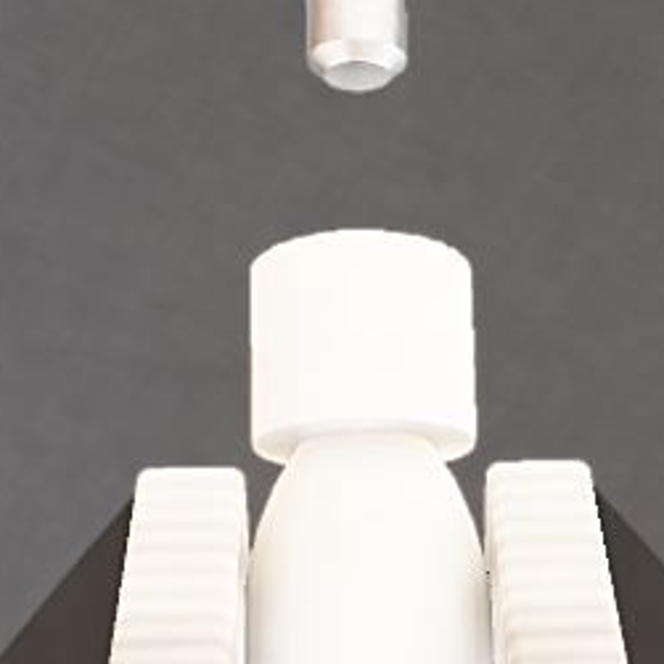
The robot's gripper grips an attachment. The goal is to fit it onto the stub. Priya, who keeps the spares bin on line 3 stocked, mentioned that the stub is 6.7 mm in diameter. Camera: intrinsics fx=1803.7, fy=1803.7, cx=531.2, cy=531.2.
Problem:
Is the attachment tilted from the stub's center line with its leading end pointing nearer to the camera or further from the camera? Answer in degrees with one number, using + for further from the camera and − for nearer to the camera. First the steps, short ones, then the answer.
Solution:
If it were straight, the attachment would be seen about 70° from end-on
It's seen about 70° from end-on
Its back end leans 70 - 70 = 0°
Answer: 0

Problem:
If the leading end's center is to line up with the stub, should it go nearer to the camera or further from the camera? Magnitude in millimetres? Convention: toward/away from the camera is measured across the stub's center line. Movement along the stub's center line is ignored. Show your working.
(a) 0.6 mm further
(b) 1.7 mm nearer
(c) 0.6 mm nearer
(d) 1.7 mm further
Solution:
Leading end at [360, 268], stub at [357, 76]
Gap along the axis ≈ 14.2 mm
Pushed straight on, it lands at [356, 64]
Its miss has a component of 11.4 px nearer to the camera
Scale that way ≈ 6.74 px/mm
Offset = 11.4 / 6.74 = 1.7 mm
Answer: d
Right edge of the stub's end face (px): [390, 76]
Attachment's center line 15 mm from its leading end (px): [365, 494]
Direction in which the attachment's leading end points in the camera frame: [-0.04, -0.98, 0.20]
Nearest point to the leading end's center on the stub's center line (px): [361, 277]
